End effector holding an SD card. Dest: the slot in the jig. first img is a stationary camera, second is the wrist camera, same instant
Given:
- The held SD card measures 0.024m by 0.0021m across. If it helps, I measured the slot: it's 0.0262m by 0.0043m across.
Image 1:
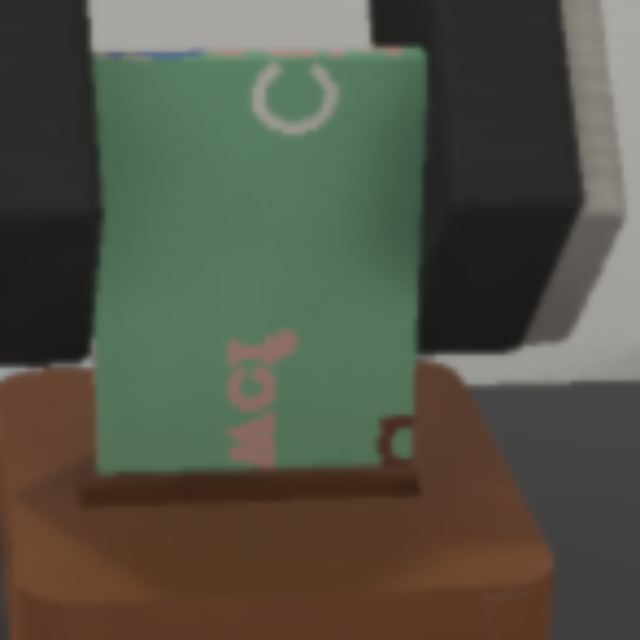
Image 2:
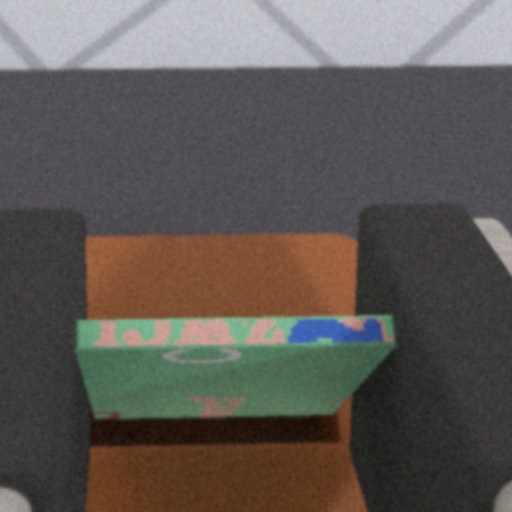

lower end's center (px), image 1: (253, 464)
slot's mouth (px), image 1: (252, 487)
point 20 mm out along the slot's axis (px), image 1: (255, 240)
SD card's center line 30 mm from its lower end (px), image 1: (259, 80)
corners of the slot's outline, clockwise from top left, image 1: (80, 482), (414, 471), (424, 493), (84, 505)
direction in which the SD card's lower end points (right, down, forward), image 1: [-0.03, 0.88, 0.47]
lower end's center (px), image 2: (213, 405)
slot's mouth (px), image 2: (212, 421)
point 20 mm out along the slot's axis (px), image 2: (224, 384)
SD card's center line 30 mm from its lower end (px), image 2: (234, 338)
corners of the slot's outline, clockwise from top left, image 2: (85, 400), (336, 396), (341, 441), (84, 446)
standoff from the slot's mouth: 2.4 mm
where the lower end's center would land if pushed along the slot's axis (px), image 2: (212, 409)
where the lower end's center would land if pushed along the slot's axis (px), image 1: (253, 493)
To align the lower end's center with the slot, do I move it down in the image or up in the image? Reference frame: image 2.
down
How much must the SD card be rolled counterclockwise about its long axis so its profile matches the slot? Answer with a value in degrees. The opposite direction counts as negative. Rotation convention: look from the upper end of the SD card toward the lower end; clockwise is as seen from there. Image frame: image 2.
0
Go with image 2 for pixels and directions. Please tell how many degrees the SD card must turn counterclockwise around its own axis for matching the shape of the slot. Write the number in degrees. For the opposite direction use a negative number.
0
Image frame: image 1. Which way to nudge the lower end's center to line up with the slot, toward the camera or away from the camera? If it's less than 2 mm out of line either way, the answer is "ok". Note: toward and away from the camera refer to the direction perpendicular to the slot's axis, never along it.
ok
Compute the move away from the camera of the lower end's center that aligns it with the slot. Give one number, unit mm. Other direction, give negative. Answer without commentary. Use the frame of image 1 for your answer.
1.1
